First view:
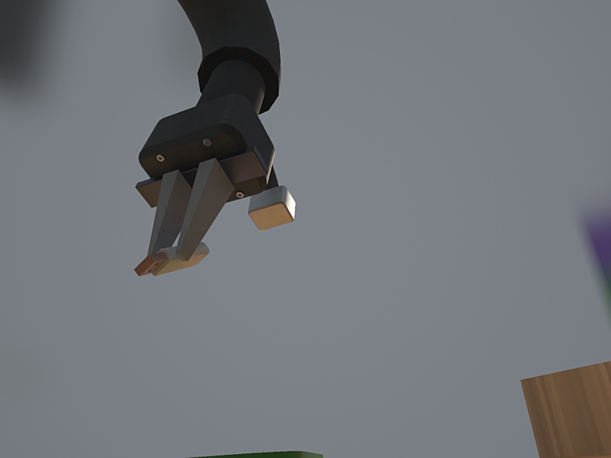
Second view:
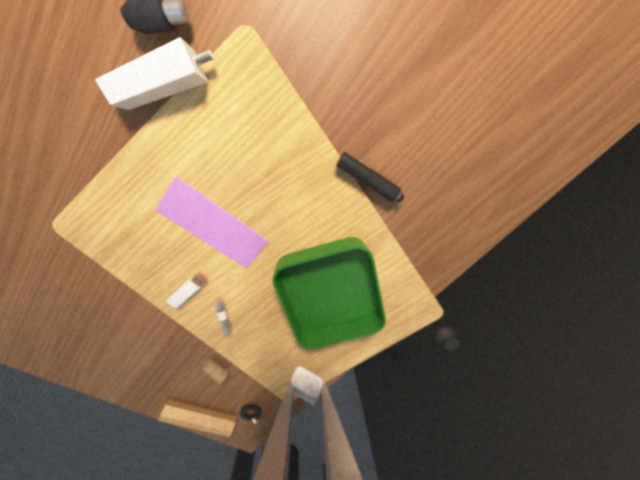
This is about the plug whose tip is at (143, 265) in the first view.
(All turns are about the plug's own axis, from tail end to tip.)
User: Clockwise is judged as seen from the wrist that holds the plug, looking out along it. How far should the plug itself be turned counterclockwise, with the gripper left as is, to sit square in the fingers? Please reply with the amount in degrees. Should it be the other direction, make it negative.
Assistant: 27

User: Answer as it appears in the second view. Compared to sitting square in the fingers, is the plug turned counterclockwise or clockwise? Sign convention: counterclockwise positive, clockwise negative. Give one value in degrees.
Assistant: -27
